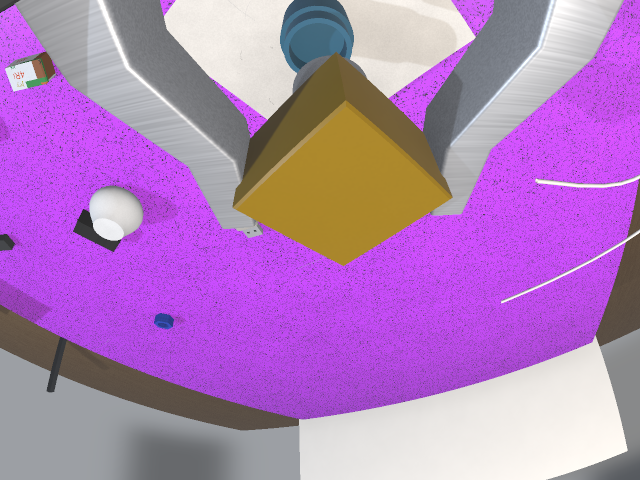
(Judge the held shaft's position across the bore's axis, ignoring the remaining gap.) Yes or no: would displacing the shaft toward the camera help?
No
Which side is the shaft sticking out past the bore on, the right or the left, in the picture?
right
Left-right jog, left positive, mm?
2.6 mm
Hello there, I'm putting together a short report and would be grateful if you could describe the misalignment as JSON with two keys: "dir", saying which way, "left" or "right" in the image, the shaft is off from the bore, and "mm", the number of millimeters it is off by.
{"dir": "right", "mm": 2.6}
